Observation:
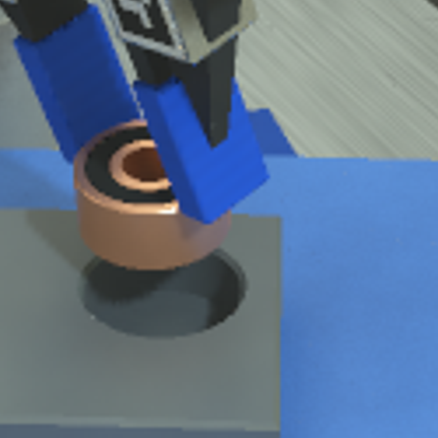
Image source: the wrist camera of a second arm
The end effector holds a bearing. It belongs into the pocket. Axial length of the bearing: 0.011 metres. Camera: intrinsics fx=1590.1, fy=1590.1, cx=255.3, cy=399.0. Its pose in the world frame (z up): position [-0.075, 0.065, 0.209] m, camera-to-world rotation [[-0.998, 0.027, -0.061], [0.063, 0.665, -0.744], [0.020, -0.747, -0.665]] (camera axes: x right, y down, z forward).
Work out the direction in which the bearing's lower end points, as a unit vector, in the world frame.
[-0.03, -0.05, -1.00]
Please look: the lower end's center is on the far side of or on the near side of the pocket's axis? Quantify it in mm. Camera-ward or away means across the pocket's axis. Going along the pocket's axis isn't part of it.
far side, 6.2 mm
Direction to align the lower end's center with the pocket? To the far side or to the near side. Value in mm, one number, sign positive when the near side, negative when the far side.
6.2
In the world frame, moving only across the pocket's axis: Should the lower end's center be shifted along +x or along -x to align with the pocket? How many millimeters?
-x, 1.0 mm
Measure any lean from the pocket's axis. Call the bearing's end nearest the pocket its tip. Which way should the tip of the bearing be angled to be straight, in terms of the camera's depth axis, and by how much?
Toward the camera, 3°
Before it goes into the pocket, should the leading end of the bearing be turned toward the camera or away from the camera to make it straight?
toward
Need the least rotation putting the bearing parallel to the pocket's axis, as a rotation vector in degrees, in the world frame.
[3, -2, 0]
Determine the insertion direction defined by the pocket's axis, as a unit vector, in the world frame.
[0.00, 0.00, -1.00]
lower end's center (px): (154, 220)
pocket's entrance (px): (162, 284)
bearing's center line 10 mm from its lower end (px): (151, 170)
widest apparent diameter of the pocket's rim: 157 px
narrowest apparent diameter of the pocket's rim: 96 px
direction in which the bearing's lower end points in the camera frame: [0.00, 0.71, 0.70]
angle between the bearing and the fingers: 17°
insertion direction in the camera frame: [-0.02, 0.75, 0.67]
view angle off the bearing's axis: 52°
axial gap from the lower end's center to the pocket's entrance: 8.3 mm
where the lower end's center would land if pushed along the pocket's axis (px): (155, 261)
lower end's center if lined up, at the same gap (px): (161, 242)
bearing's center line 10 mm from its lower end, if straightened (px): (153, 168)
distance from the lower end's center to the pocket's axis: 6.3 mm
